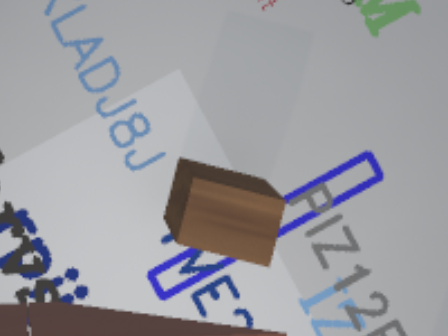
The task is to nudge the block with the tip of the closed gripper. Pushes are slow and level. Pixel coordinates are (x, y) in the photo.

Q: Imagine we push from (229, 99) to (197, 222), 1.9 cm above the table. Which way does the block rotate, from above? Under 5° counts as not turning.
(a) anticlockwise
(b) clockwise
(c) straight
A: a
